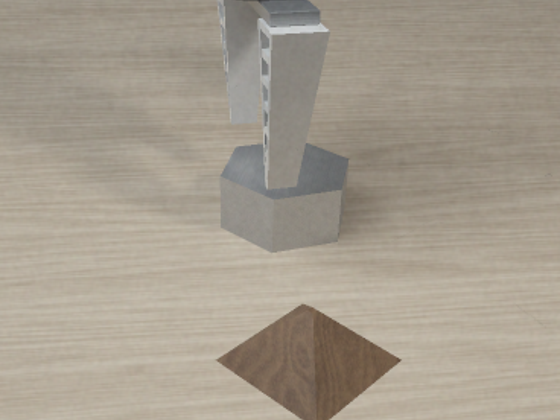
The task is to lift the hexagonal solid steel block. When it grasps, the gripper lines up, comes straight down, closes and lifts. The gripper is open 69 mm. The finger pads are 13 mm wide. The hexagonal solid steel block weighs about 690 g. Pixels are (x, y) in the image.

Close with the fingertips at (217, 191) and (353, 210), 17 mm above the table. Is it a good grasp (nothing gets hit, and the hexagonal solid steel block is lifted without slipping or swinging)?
Yes.
